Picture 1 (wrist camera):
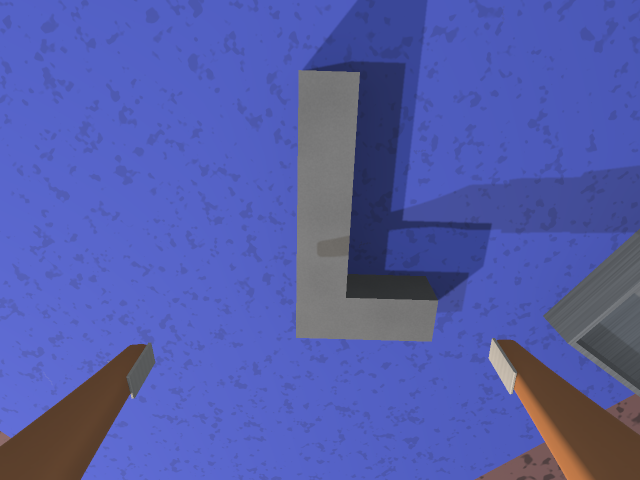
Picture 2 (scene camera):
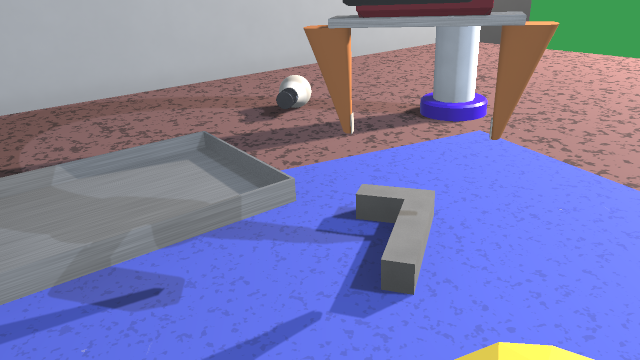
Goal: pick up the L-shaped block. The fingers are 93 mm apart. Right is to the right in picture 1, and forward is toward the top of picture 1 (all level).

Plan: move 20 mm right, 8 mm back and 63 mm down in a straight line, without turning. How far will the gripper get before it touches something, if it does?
All the way
